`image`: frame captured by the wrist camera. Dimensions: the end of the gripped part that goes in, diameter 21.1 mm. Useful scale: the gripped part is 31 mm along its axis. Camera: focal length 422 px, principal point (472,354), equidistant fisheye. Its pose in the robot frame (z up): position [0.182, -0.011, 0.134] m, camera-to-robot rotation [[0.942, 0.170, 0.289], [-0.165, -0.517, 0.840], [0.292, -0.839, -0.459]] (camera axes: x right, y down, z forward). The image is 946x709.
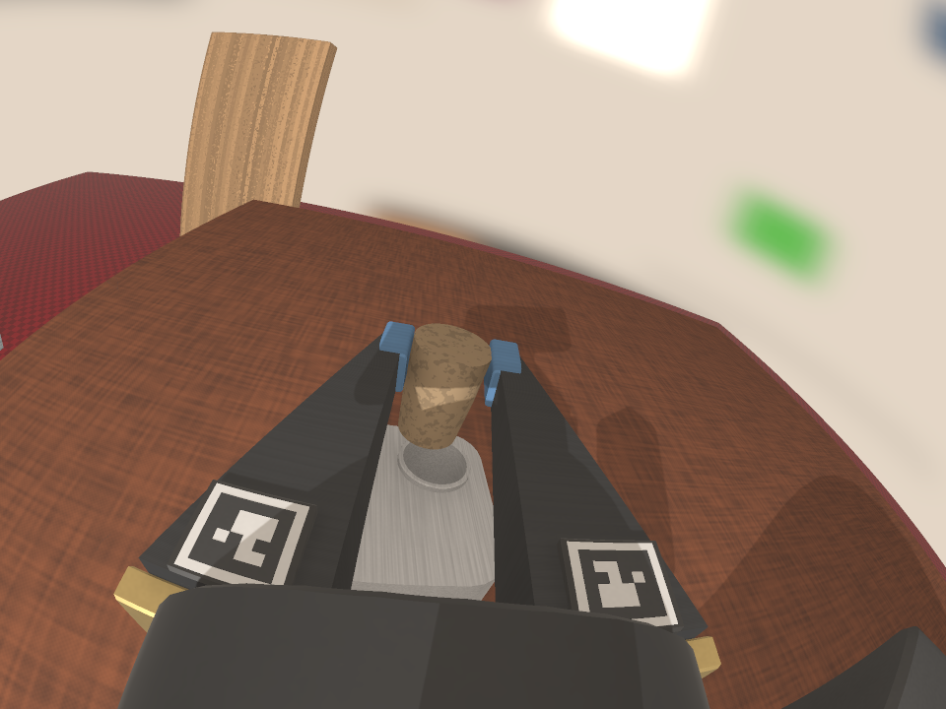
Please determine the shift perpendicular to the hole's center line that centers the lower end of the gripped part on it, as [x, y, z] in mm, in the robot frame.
[5.4, -1.5, 0.0]
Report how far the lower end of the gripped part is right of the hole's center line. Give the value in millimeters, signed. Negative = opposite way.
-5.6
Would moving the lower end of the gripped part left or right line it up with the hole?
right
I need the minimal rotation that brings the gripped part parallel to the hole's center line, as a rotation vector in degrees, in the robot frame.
[0, 0, 0]
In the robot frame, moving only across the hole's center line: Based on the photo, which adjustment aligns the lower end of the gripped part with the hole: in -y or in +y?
-y
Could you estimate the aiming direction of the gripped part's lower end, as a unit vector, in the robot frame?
[0.00, 0.00, -1.00]
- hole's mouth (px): (435,459)
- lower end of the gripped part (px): (427,428)
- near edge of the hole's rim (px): (428,482)
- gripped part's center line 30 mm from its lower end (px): (452,347)
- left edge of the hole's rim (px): (404,449)
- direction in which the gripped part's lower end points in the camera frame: [-0.29, 0.84, 0.46]
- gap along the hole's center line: 11.7 mm
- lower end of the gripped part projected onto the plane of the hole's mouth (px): (418,455)
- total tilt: 0°
